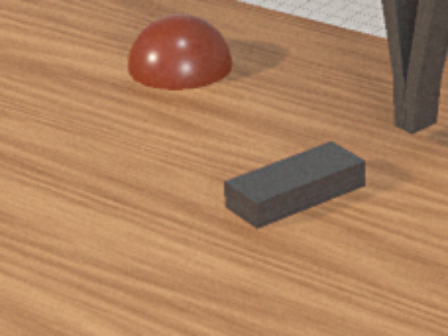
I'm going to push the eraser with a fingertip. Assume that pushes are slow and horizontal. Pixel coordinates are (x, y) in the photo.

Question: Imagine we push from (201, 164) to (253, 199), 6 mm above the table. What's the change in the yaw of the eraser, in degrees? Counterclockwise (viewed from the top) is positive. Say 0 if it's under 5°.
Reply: 26
